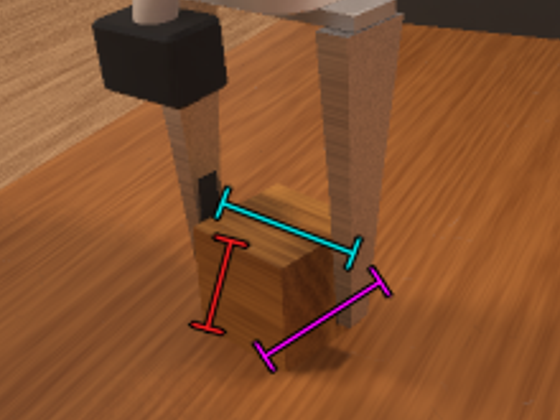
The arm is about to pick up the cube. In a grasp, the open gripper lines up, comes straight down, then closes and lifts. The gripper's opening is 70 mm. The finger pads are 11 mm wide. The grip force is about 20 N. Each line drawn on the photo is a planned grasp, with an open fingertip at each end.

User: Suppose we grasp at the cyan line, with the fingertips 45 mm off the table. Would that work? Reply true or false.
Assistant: true
